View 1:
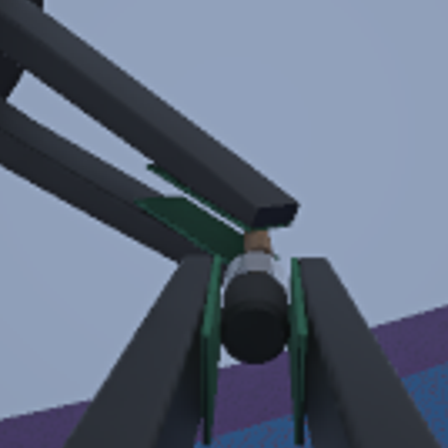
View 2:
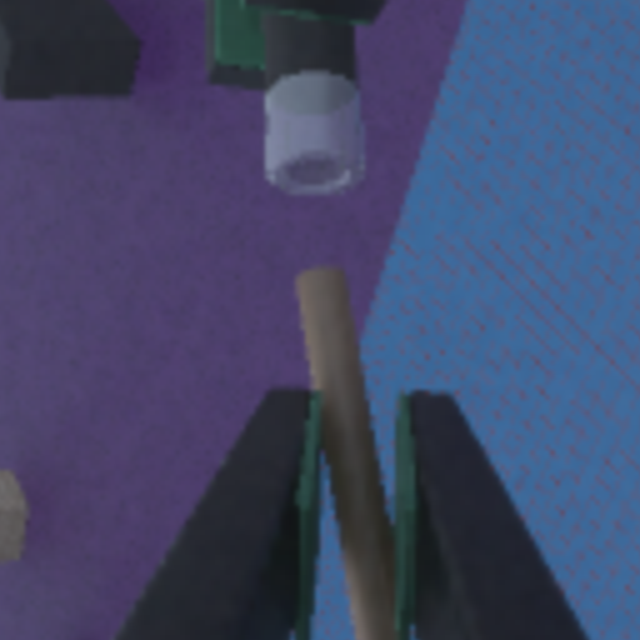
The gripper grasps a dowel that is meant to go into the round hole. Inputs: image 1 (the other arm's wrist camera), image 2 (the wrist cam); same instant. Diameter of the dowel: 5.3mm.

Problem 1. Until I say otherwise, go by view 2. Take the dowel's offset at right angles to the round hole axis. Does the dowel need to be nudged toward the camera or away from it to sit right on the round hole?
Toward it
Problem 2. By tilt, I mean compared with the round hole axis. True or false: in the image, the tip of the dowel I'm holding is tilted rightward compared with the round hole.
False
